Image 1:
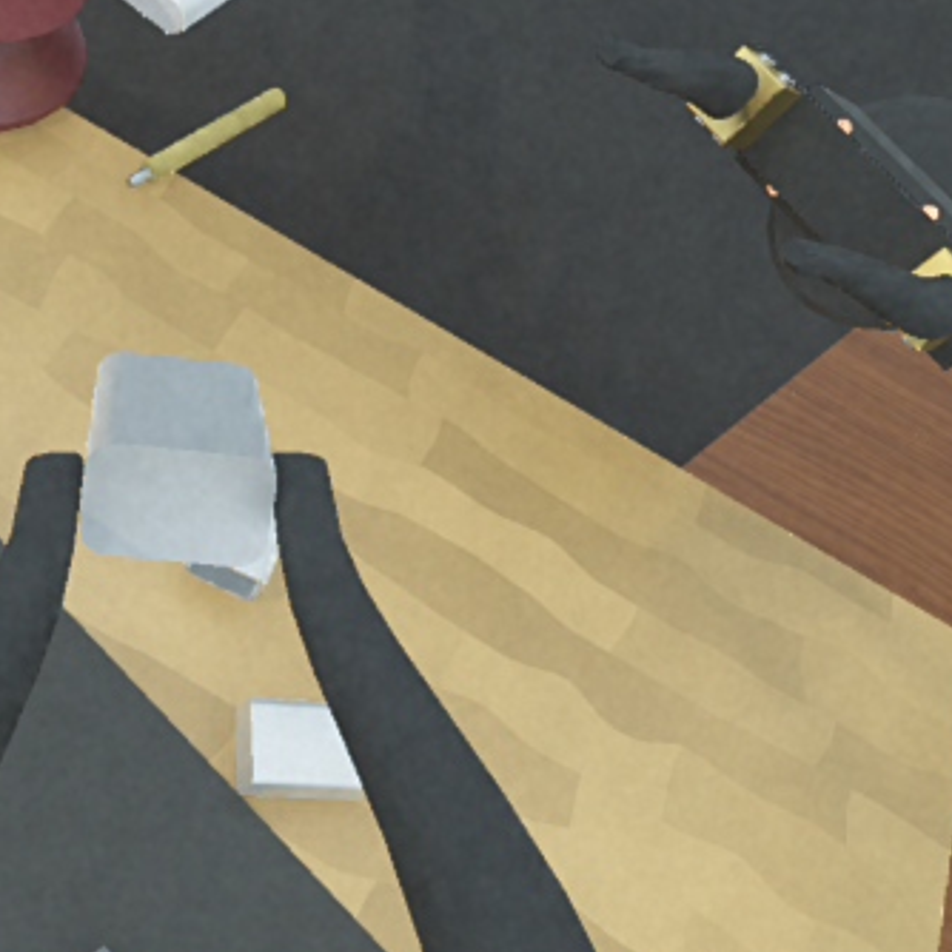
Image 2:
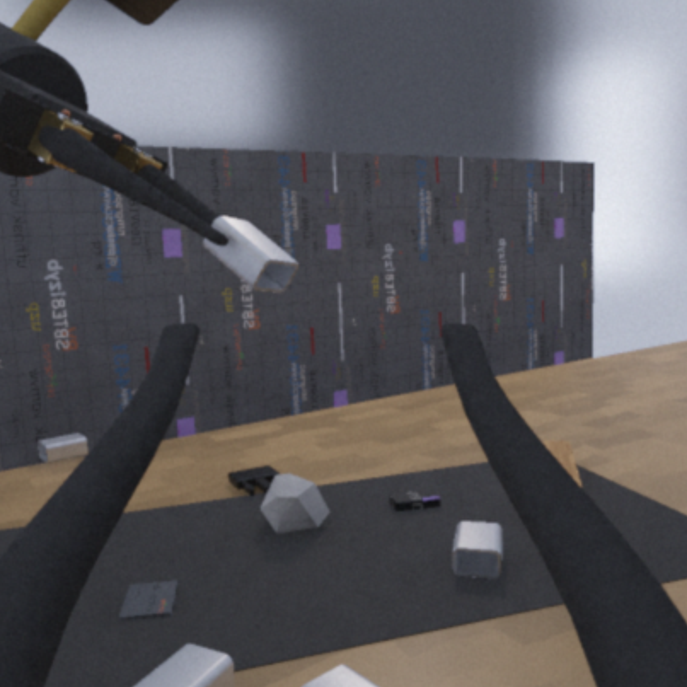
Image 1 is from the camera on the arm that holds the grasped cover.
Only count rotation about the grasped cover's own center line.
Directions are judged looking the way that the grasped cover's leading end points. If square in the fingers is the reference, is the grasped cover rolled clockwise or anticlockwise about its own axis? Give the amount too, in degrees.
7° clockwise
